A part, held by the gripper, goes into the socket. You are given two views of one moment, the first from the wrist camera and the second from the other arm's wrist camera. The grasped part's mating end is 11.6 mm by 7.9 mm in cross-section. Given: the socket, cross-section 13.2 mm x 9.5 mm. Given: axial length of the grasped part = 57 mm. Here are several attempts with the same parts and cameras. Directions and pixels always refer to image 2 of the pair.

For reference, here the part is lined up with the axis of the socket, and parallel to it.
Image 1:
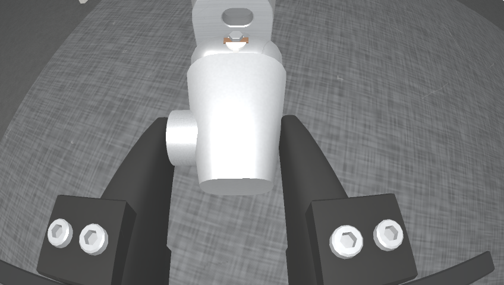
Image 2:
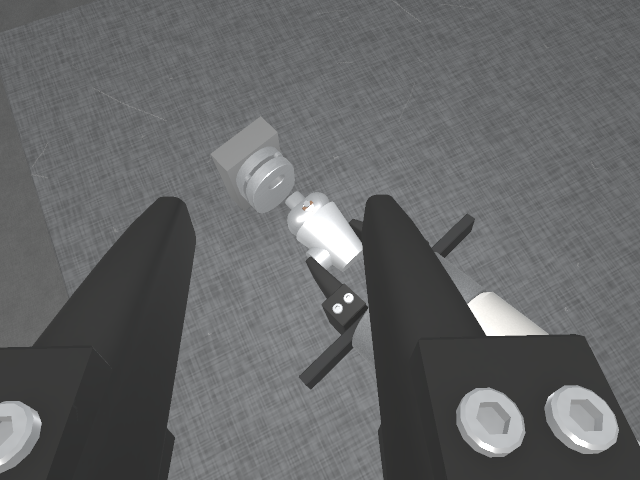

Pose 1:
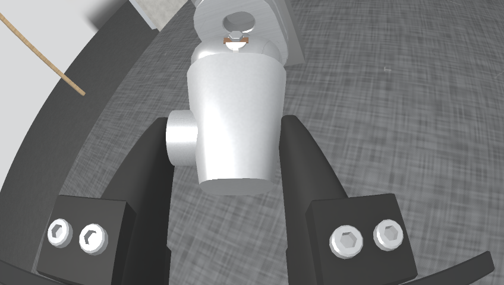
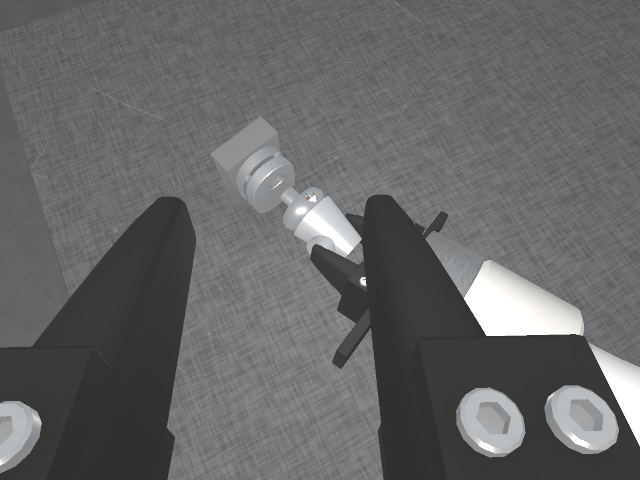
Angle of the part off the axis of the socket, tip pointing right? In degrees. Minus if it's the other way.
-4
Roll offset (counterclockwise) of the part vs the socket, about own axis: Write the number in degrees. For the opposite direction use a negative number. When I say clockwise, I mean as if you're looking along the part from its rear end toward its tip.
-24

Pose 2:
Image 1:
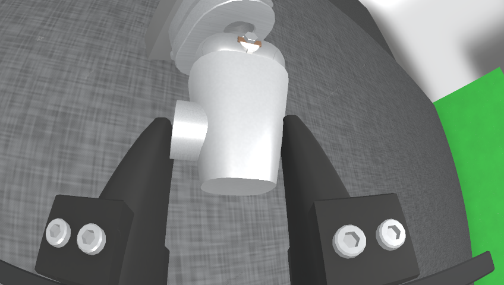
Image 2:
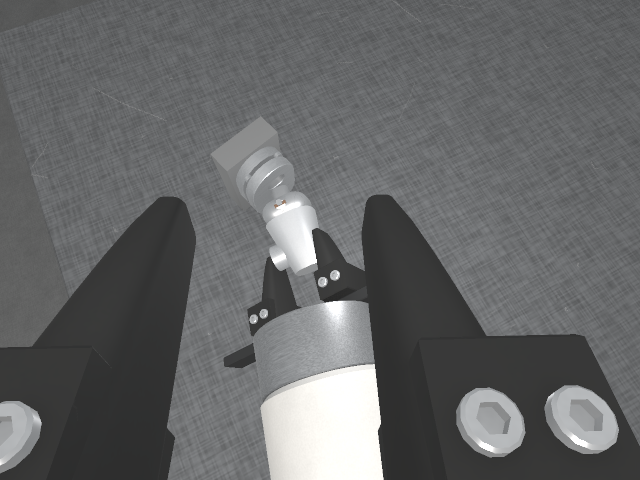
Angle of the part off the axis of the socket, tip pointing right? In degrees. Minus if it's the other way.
20
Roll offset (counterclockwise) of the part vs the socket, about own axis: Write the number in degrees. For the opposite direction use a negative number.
17

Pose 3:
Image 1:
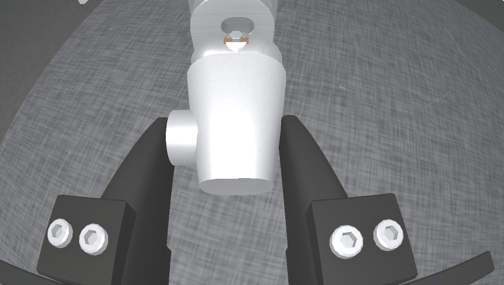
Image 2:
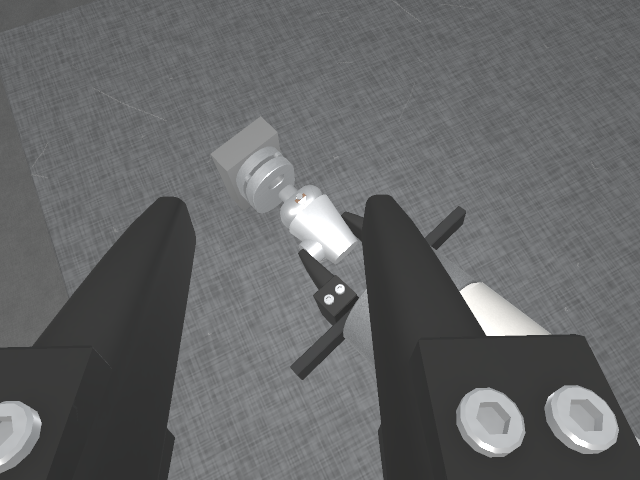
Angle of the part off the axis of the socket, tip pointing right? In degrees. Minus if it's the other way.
0
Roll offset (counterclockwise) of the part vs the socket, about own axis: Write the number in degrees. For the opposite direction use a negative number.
0

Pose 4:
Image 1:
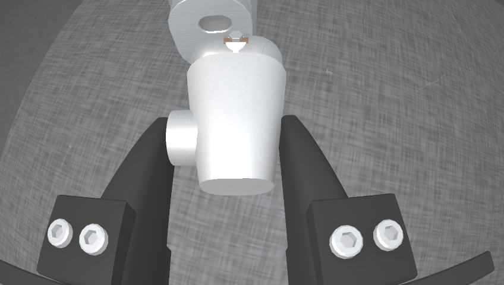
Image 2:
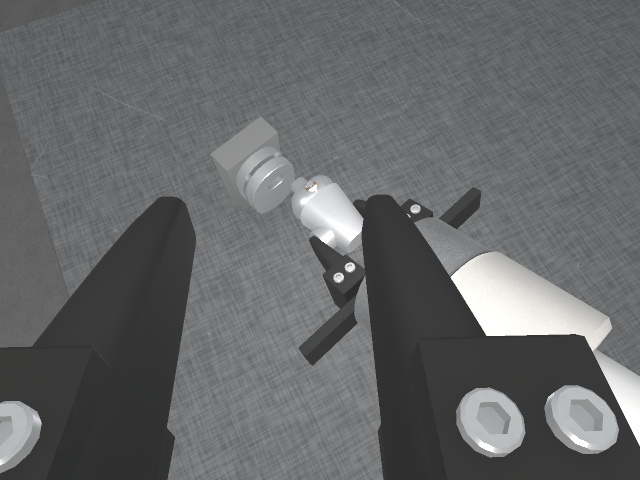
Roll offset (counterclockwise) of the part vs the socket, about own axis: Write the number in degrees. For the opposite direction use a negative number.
-2

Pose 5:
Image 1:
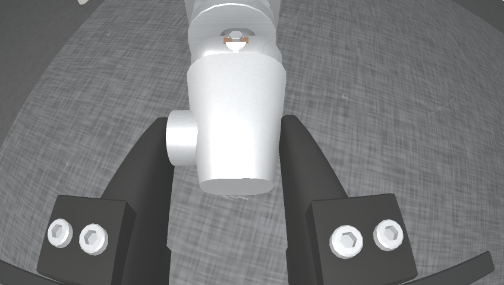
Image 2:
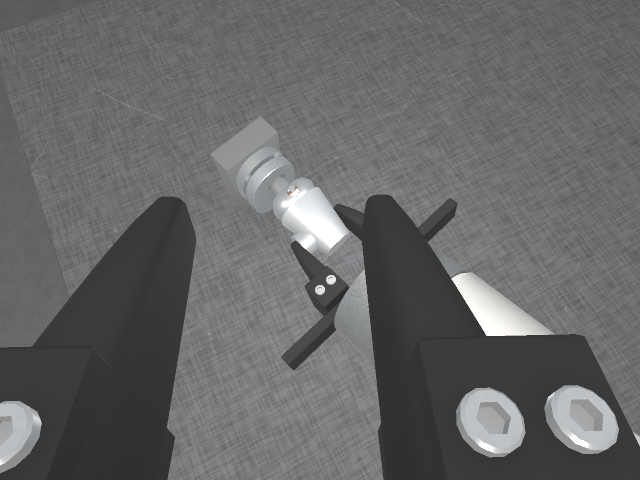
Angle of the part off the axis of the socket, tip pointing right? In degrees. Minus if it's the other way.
0
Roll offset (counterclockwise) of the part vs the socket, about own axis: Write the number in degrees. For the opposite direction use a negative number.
0
